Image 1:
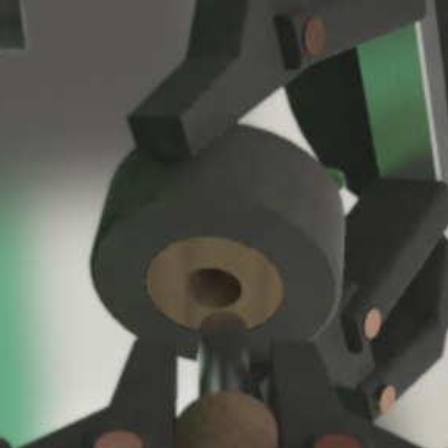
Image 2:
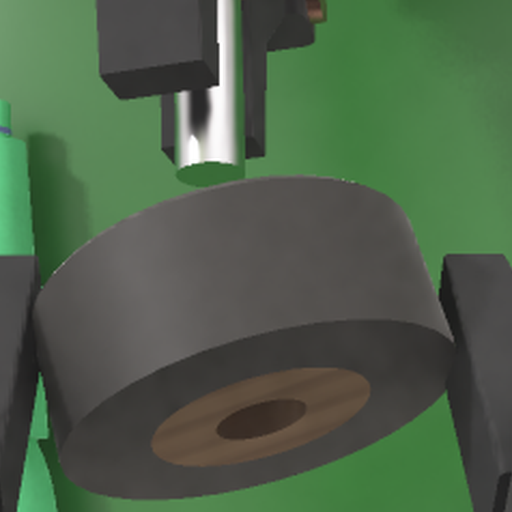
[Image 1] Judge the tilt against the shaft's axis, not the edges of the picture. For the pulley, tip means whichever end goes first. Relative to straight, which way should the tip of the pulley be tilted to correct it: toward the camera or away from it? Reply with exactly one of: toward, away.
toward
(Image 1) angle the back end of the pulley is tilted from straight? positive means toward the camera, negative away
+16°
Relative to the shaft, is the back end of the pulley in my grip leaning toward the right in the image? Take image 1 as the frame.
Yes
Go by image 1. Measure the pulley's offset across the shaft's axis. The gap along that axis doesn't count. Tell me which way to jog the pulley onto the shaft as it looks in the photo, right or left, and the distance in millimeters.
Right, 1.2 millimeters
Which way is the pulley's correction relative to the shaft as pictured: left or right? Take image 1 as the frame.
Right
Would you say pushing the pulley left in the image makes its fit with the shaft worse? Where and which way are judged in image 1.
Yes
